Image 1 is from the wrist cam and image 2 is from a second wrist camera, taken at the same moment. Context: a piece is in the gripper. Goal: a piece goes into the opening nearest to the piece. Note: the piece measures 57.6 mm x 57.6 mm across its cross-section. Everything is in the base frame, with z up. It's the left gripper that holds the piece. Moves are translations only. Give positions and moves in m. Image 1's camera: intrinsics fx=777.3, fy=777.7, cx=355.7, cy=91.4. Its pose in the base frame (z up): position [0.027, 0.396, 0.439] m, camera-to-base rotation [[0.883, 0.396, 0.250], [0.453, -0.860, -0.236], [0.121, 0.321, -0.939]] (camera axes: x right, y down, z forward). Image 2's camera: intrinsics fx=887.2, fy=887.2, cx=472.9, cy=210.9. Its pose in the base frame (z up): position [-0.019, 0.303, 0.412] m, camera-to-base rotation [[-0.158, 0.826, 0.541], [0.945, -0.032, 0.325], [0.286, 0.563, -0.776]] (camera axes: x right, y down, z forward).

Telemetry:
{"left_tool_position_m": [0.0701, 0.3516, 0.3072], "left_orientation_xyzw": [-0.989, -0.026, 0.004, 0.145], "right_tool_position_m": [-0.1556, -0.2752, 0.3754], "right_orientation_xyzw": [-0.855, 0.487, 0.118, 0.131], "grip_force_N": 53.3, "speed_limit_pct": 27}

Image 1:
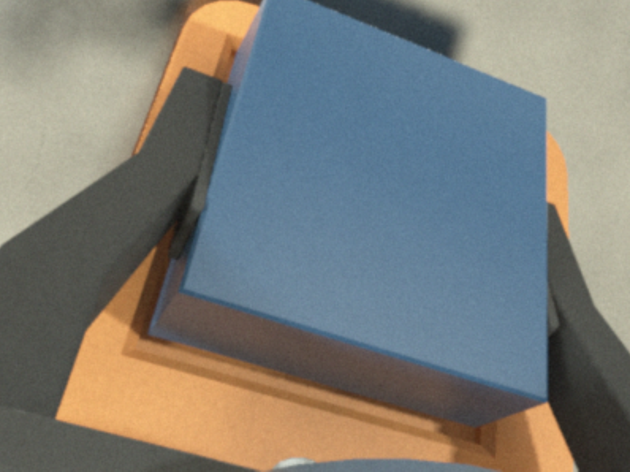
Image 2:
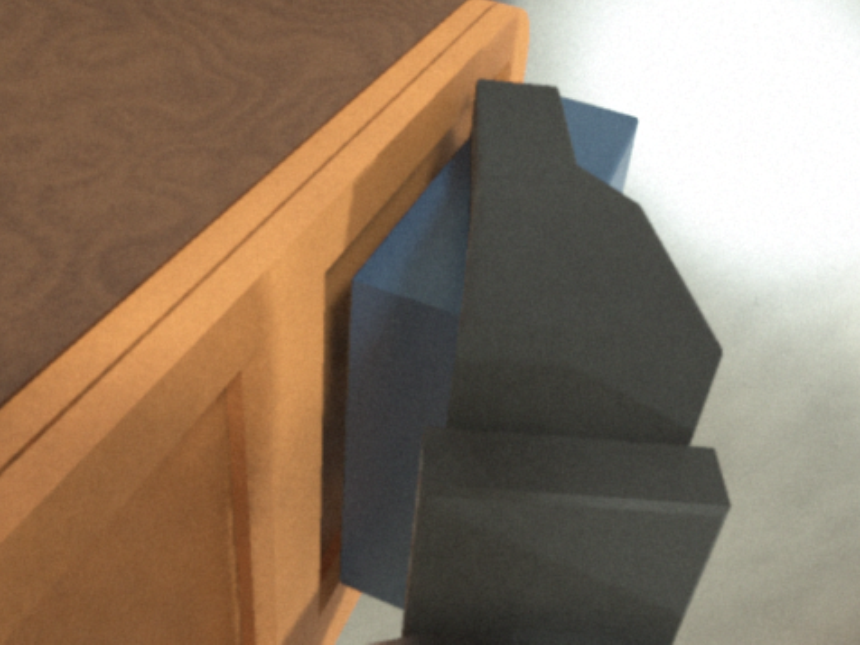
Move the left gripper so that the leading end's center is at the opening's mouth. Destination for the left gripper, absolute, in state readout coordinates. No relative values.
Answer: [0.0713, 0.3509, 0.3060]

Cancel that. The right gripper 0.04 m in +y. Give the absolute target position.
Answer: [-0.1556, -0.2352, 0.3754]
